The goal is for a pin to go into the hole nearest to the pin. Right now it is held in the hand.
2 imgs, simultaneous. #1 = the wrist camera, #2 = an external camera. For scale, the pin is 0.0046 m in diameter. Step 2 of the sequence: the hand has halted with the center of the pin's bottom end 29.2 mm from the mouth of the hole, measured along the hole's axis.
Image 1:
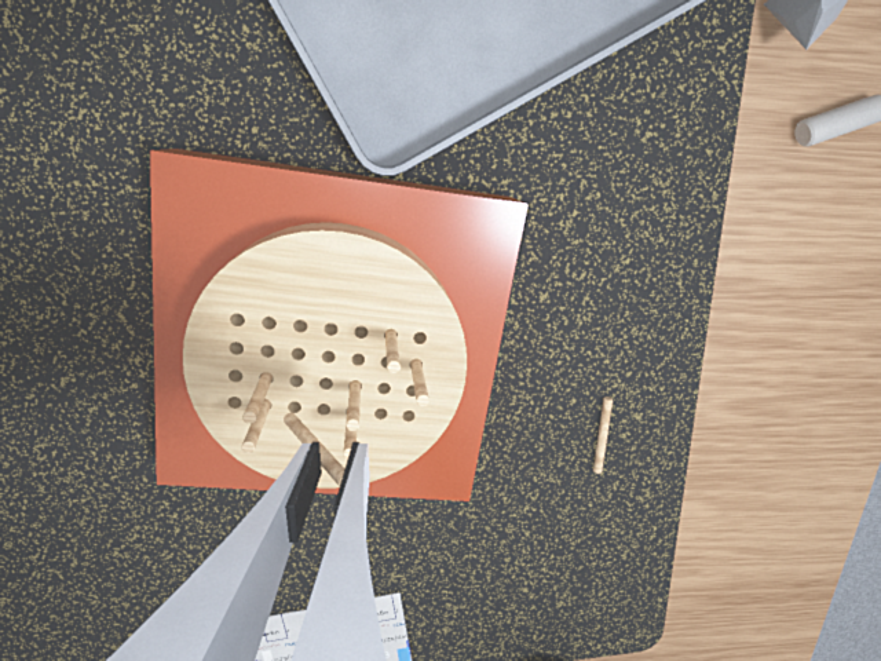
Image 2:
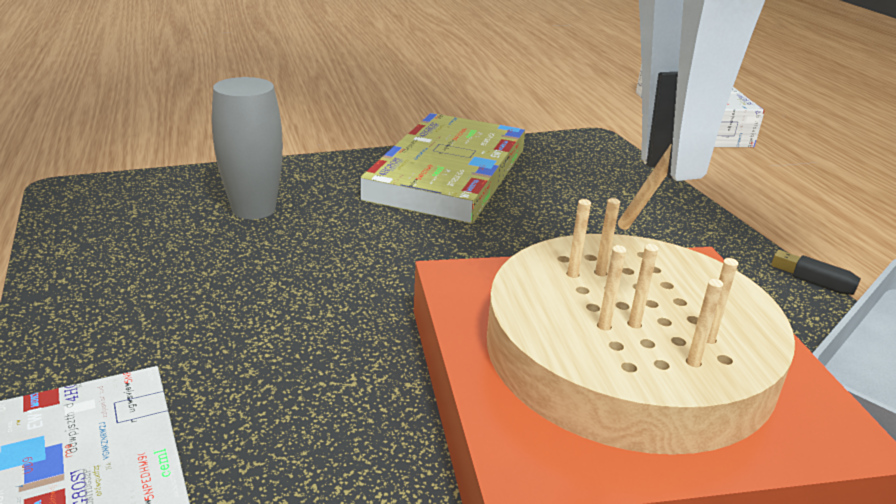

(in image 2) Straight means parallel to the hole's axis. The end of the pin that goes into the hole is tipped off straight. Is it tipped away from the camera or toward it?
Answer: away
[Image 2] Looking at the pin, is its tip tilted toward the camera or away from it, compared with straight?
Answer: away
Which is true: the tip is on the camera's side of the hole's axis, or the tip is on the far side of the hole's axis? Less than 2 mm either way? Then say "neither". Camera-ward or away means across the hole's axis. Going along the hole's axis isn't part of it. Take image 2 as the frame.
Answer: neither
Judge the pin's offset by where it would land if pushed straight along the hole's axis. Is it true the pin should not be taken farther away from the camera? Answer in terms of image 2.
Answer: No
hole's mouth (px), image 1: (296, 381)
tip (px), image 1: (289, 418)
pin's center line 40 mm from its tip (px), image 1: (338, 473)
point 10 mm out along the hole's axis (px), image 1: (293, 392)
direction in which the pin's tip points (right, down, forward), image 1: [-0.58, -0.29, 0.77]
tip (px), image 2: (623, 224)
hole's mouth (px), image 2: (611, 288)
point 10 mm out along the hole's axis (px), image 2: (615, 267)
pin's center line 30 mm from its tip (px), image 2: (657, 176)
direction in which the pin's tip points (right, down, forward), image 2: [-0.19, 0.52, 0.83]
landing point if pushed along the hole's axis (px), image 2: (610, 290)
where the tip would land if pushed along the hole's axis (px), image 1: (299, 383)
